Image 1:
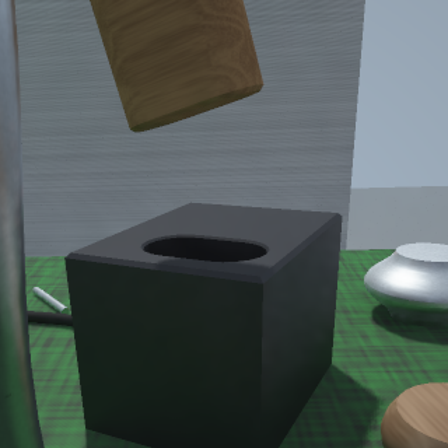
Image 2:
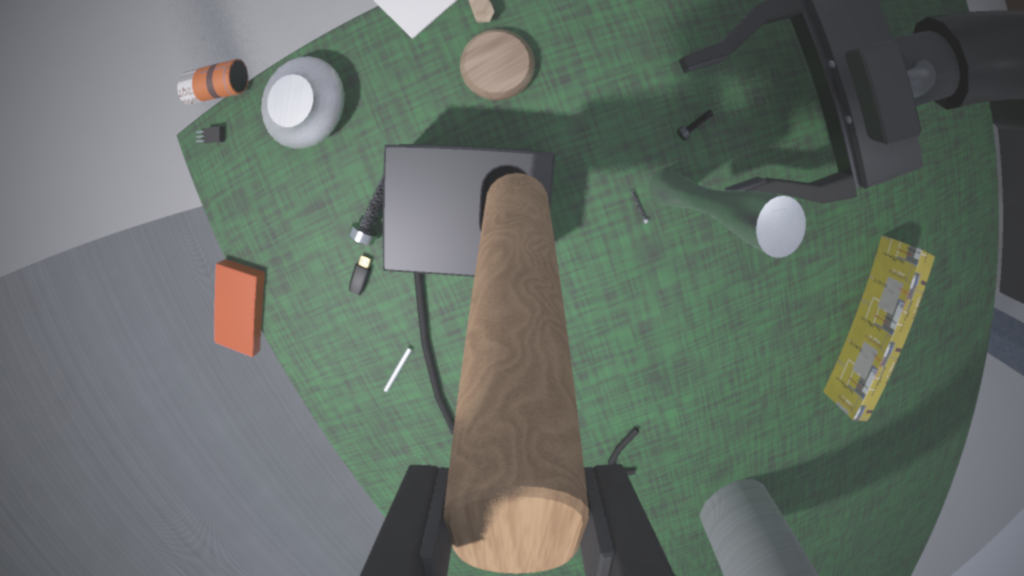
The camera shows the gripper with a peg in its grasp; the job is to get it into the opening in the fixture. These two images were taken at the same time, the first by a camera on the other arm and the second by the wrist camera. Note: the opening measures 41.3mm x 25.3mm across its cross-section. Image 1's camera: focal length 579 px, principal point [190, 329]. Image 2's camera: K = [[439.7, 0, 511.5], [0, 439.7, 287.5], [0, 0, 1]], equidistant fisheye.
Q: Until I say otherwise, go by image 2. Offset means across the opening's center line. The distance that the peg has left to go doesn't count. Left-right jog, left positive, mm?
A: 5.1 mm
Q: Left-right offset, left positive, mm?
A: -5.1 mm
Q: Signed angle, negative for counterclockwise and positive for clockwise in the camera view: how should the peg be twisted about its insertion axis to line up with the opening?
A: 4°
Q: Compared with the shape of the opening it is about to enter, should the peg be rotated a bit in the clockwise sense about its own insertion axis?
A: Yes
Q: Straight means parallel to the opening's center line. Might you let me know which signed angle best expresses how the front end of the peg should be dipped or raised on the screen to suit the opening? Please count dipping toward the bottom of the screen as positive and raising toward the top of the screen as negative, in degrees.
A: +16°
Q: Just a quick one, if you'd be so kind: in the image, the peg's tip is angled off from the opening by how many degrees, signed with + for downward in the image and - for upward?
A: -16°
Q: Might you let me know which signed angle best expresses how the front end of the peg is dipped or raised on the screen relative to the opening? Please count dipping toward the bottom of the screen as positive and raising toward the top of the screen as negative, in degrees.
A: -16°
